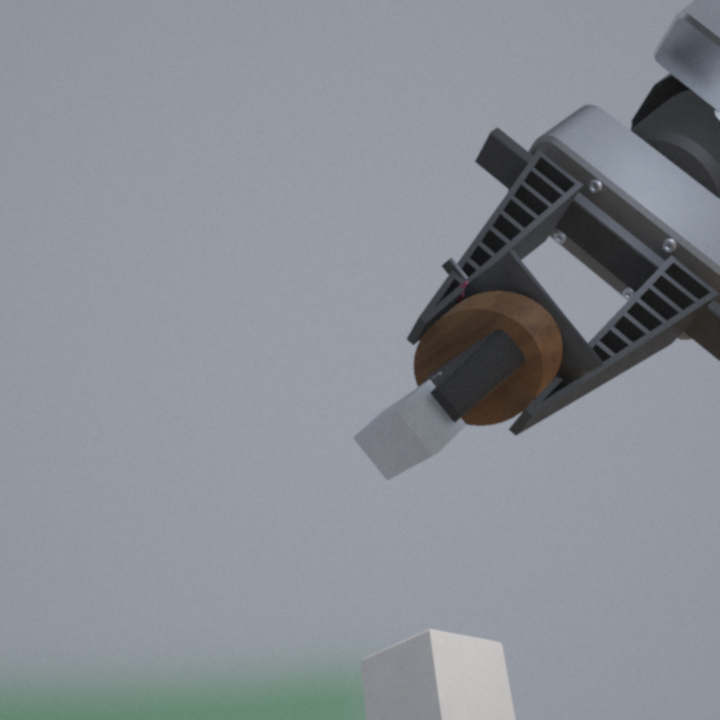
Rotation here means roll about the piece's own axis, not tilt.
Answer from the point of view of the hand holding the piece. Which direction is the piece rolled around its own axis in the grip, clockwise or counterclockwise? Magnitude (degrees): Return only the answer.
Counterclockwise, 15 degrees
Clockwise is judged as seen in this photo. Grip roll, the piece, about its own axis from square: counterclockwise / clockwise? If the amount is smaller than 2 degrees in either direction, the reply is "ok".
Clockwise
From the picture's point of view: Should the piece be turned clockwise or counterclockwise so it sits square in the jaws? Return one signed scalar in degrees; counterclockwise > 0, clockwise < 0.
15
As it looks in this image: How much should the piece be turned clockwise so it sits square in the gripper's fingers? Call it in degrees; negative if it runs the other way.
-15
